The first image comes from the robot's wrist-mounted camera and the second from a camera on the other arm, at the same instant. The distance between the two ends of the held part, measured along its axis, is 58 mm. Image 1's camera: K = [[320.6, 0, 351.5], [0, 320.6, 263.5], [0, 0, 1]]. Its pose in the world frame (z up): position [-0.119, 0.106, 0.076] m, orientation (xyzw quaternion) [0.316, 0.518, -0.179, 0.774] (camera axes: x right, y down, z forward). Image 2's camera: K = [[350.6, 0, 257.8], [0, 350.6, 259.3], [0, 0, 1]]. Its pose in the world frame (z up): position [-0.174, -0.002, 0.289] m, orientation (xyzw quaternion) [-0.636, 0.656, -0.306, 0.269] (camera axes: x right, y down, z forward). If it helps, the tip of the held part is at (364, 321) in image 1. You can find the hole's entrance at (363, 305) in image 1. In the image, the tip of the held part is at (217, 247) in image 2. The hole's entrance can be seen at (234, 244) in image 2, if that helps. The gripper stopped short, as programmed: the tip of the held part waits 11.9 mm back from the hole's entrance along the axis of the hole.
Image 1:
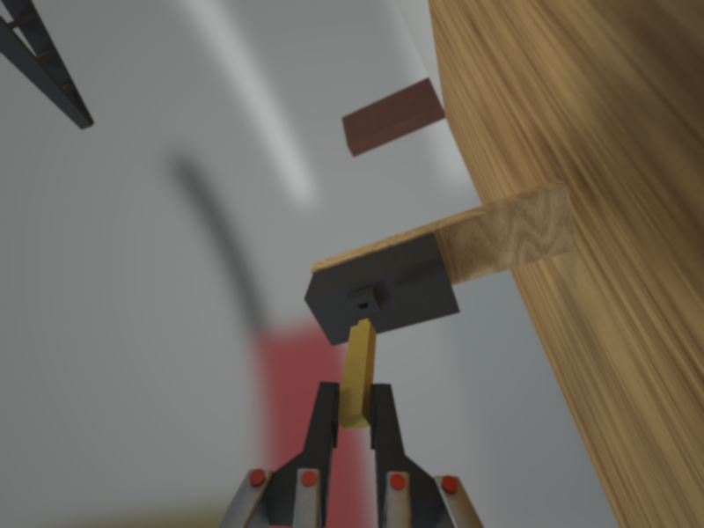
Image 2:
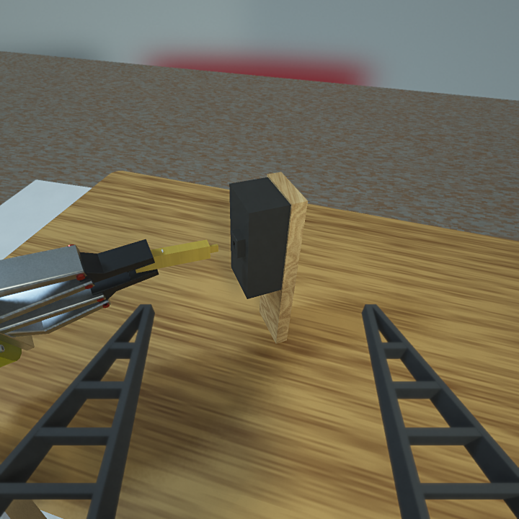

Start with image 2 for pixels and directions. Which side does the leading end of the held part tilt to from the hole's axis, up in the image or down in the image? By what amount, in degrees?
down, 1.9°
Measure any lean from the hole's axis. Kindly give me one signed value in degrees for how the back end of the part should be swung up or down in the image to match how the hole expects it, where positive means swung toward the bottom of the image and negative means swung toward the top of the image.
+1.9°
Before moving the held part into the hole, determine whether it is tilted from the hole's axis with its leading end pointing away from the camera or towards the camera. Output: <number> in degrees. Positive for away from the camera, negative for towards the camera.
+0.8
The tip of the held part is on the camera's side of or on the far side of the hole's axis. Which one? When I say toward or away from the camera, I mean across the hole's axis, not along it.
far side
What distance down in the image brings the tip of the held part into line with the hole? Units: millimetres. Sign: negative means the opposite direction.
+0.6
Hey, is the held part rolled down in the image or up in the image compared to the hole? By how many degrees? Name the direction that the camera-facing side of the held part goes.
Unclear from this view: probably between 9.0° up and 19.0° down. A closer look or another angle would help.
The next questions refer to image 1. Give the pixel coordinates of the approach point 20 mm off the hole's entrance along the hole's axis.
(361, 329)
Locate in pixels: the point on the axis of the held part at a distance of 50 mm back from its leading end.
(355, 403)
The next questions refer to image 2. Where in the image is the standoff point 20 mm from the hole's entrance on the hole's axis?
(207, 250)
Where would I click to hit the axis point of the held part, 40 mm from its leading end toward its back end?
(161, 257)
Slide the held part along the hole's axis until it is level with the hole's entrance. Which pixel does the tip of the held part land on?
(233, 243)
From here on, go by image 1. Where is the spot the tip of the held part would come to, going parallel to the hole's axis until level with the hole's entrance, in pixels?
(365, 307)
